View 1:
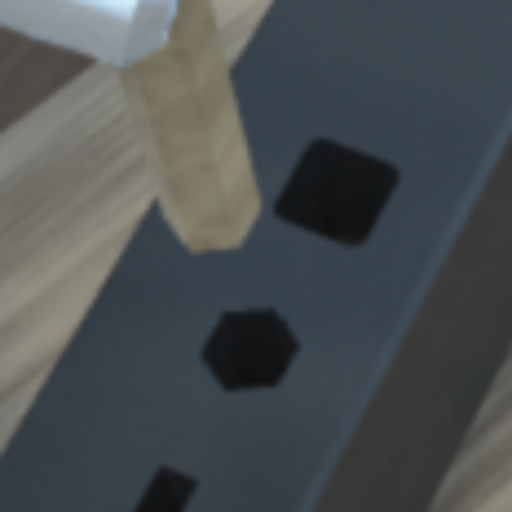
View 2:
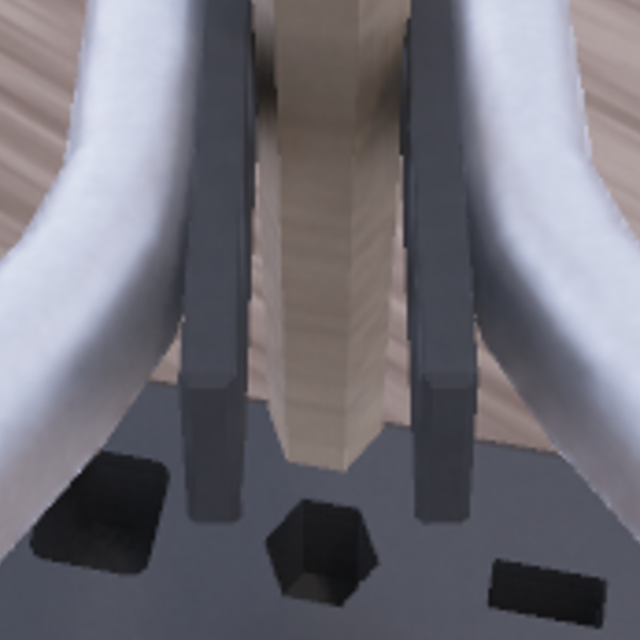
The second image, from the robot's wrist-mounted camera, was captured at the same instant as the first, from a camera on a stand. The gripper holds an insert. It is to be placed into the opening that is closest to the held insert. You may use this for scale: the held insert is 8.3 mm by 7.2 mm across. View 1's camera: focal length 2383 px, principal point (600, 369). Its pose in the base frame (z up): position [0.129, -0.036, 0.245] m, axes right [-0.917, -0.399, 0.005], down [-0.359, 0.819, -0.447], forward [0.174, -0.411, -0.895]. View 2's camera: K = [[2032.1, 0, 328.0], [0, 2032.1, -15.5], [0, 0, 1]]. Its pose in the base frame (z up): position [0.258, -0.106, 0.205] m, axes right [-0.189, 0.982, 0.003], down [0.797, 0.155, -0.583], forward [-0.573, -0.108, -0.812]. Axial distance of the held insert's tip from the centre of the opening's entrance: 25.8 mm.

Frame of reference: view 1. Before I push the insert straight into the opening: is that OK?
Yes. It's lined up and straight, so slide it straight in.
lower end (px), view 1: (212, 212)
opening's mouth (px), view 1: (249, 348)
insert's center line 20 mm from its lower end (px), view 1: (176, 82)
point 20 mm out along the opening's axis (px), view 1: (220, 243)
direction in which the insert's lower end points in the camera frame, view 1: [0.00, 0.44, 0.90]
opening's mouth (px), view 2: (321, 550)
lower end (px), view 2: (325, 419)
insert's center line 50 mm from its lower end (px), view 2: (329, 26)
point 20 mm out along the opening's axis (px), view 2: (321, 454)
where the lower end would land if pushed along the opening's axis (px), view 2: (324, 548)
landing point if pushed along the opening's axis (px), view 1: (251, 351)

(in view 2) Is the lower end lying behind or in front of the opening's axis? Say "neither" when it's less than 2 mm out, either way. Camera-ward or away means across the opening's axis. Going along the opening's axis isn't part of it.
neither
